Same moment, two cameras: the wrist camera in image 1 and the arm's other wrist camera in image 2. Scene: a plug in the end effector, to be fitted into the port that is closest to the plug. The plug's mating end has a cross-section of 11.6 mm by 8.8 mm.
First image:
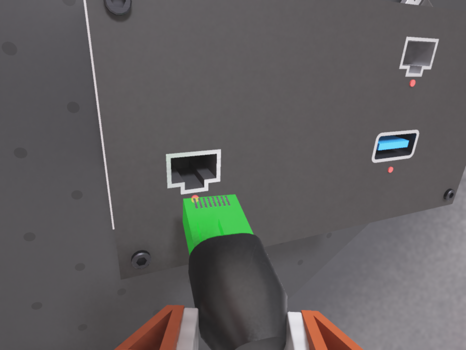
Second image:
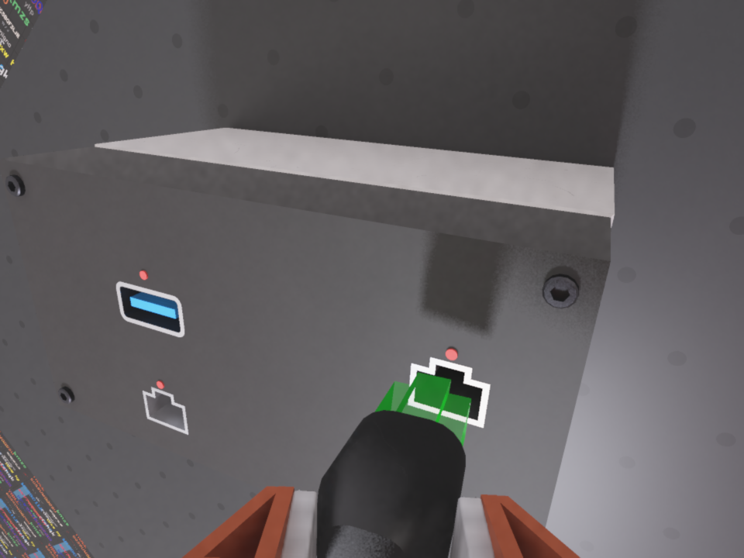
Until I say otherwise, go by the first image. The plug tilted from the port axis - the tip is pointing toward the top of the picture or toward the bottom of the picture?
Up
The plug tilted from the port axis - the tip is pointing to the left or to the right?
Right
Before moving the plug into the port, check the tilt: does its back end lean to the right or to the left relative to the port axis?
Left
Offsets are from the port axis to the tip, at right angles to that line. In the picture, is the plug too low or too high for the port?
It's too low in the picture.
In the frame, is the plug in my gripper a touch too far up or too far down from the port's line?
down
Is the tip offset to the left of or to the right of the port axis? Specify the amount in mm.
0 mm
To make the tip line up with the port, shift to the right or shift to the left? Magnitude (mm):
0 mm
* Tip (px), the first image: [208, 207]
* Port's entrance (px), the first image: [194, 168]
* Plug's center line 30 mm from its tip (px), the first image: [250, 335]
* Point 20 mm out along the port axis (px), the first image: [223, 204]
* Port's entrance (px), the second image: [447, 395]
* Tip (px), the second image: [429, 409]
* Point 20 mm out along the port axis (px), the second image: [406, 472]
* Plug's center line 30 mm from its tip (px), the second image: [371, 546]
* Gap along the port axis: 12 mm
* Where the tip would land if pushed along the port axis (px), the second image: [450, 370]
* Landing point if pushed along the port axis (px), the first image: [194, 186]
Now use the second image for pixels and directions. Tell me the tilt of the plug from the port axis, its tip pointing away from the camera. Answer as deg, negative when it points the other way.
12
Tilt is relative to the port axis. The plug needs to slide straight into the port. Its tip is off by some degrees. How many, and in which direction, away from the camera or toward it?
12 degrees, away from the camera.
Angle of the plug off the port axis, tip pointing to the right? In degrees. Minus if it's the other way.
-3
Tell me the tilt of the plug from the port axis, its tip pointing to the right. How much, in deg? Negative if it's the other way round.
-3
